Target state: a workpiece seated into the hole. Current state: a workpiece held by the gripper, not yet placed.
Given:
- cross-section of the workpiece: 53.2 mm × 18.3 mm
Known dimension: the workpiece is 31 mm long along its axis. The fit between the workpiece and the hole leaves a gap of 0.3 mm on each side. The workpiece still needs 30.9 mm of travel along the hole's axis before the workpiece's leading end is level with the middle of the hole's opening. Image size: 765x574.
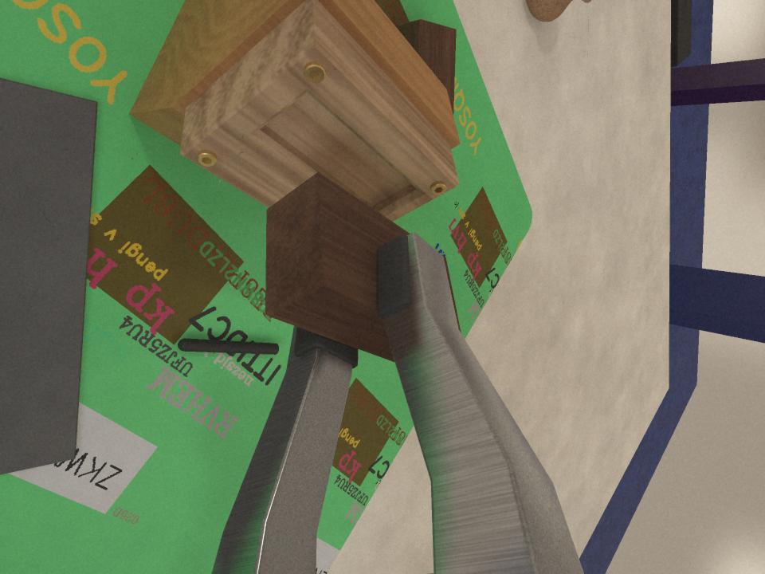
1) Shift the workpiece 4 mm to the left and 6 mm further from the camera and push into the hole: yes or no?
No. Twist the workpiece 3° clockwise, as seen from its tail end. Then make that move, and guide it straight in.
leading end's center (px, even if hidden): (364, 233)
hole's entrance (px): (345, 166)
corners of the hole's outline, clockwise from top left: (259, 134), (307, 97), (417, 193), (374, 218)
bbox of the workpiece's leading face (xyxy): [270, 172, 442, 278]
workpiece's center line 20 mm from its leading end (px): (371, 296)
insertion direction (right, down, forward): [-0.11, -0.86, 0.50]
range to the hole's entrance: 16.6 cm
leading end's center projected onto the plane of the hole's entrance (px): (355, 152)
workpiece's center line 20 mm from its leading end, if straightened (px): (371, 296)
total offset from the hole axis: 7 mm
